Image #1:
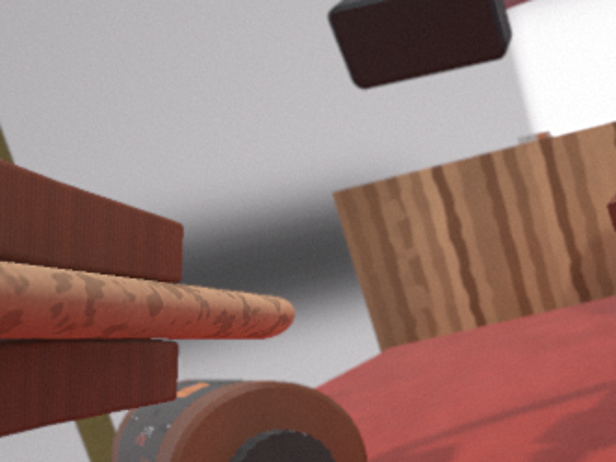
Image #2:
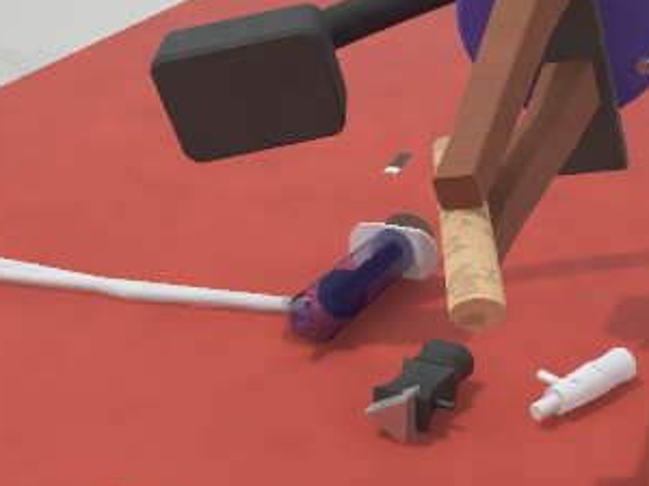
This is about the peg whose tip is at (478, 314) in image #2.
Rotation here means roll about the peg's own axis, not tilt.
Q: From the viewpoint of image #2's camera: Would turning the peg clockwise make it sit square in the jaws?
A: No
